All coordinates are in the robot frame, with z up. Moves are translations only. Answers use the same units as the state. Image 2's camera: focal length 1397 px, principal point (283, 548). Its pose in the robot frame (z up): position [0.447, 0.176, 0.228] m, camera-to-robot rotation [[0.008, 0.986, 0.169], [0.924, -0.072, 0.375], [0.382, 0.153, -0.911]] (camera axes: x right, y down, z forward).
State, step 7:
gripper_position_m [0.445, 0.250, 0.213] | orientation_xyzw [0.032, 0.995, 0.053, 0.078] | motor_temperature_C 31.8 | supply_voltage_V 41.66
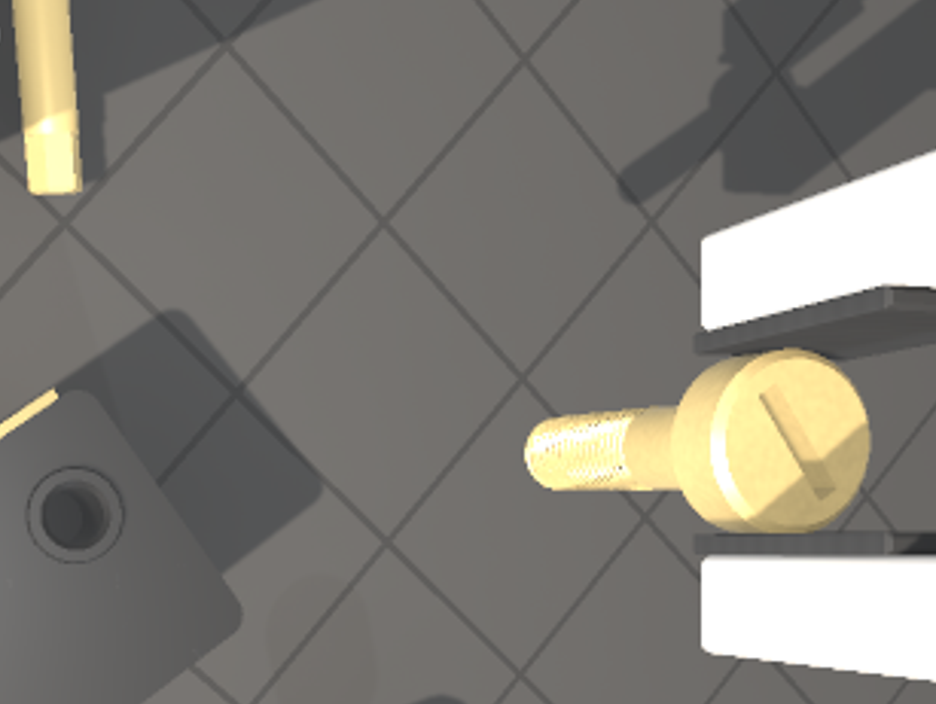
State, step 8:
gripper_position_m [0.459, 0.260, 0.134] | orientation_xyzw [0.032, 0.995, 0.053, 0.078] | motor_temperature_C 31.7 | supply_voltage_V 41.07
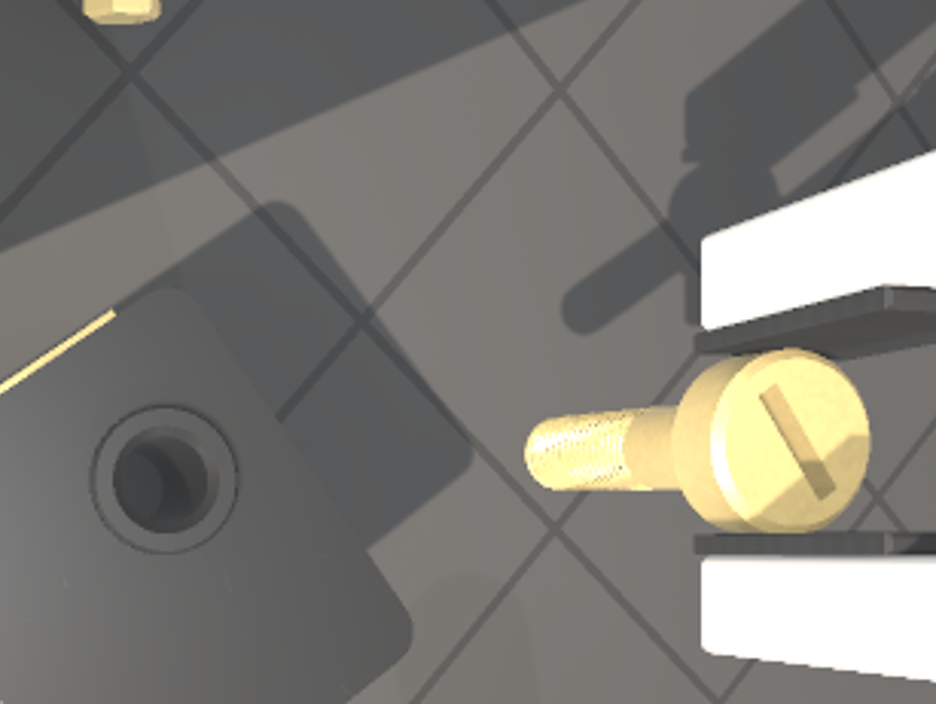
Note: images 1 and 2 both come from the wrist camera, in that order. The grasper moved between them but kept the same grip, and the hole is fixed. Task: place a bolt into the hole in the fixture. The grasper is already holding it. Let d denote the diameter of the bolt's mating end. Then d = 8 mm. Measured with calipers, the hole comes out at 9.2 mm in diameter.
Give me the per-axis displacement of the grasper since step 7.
[0.014, 0.010, -0.079]

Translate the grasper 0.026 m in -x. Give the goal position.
[0.433, 0.260, 0.134]

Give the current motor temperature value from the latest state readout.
31.7 C
